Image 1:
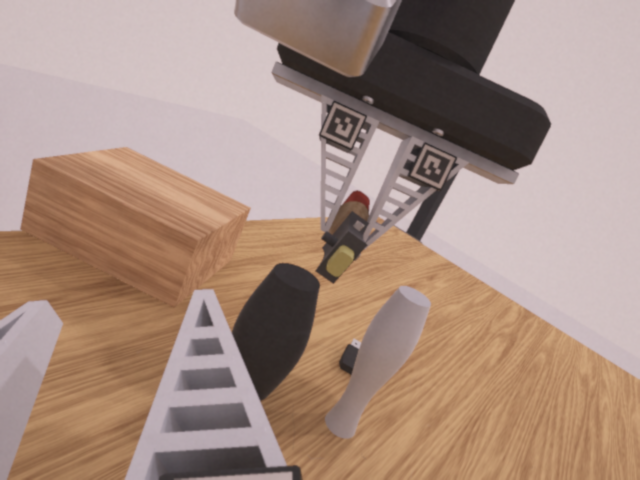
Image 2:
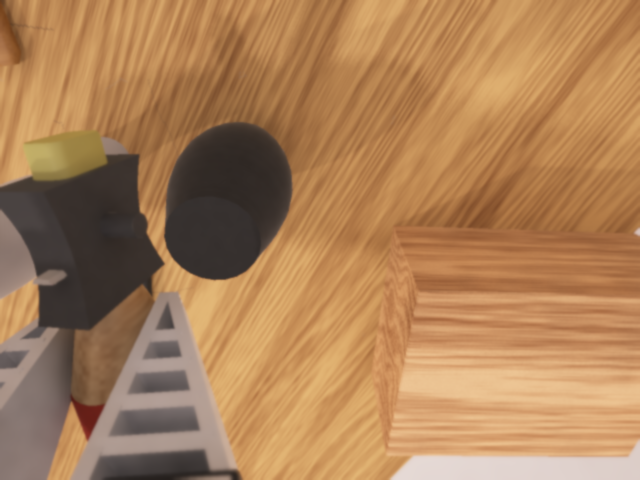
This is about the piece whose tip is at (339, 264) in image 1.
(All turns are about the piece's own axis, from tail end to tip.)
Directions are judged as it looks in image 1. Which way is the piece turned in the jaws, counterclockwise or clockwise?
clockwise
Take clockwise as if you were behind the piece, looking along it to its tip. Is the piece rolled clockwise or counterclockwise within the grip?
counterclockwise
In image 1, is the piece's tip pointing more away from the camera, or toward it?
toward
